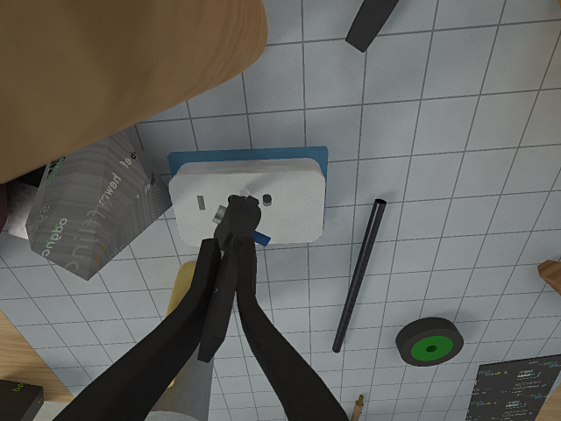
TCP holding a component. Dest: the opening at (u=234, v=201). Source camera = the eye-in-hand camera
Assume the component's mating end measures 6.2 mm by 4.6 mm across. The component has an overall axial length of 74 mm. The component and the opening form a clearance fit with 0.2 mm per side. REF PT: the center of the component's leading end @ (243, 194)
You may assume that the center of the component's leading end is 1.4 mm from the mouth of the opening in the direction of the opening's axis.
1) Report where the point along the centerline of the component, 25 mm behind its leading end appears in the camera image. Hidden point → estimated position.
(237, 224)
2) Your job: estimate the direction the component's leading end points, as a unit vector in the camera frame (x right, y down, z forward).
[-0.02, -0.47, 0.88]
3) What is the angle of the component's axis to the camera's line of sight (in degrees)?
25
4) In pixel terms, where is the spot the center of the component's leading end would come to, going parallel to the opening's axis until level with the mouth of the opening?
(244, 193)
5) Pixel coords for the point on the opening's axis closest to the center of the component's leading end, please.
(233, 203)
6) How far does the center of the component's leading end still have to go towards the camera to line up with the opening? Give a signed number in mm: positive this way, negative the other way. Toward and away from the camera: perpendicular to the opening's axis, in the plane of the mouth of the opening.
-5.2
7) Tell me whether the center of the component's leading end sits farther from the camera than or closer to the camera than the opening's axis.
closer
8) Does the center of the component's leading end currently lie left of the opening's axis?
no
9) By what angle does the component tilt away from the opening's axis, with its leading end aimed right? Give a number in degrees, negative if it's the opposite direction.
1
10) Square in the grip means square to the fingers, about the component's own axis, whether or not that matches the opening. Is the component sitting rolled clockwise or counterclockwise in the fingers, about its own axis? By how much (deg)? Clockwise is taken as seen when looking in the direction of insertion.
31° clockwise
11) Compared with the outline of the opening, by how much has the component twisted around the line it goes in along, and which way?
Clockwise, 31°.
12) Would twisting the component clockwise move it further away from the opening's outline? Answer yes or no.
Yes
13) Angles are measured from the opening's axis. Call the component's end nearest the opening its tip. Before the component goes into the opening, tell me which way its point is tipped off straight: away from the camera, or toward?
Away
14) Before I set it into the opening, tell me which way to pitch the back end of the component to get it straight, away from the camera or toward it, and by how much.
Away from the camera by 2°
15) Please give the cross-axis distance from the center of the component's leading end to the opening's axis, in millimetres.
6.2
